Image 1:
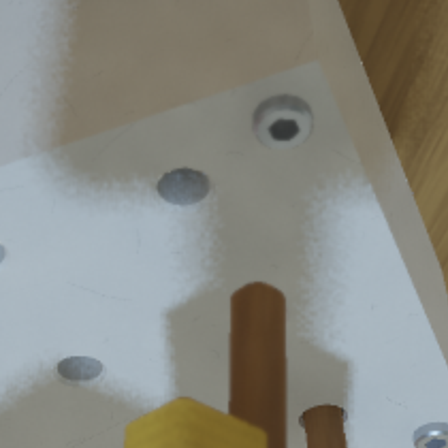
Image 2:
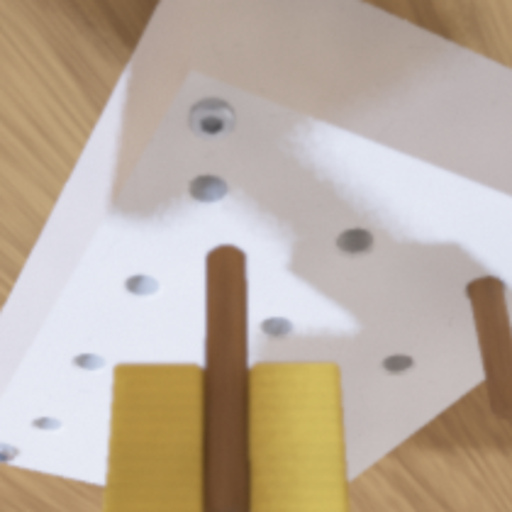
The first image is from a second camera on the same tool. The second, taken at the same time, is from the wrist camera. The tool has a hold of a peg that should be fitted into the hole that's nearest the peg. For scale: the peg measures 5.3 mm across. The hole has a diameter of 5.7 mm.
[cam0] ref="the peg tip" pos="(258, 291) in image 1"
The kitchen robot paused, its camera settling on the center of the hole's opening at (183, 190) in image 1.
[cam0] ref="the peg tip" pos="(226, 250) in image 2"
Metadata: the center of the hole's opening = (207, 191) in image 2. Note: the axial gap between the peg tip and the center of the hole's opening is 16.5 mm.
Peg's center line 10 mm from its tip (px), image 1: (257, 382)
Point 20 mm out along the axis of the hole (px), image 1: (193, 342)
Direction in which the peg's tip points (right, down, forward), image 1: [0.00, -0.86, 0.51]
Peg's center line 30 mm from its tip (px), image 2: (226, 481)
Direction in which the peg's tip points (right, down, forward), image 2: [0.00, -0.86, 0.51]
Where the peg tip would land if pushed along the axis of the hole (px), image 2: (227, 158)
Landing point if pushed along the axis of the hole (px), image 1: (245, 168)
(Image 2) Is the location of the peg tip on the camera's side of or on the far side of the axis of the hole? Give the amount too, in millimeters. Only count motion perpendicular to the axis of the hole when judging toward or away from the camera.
Camera's side, 6.6 mm
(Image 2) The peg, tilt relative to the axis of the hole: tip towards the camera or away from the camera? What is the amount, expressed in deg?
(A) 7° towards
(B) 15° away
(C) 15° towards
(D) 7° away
A
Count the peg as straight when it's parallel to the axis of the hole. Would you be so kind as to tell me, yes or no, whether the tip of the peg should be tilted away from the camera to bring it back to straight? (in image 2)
Yes
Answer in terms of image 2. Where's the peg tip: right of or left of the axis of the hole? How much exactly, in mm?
Right, 2.6 mm
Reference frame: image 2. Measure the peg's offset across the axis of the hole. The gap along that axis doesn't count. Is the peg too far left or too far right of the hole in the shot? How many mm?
Right, 2.6 mm
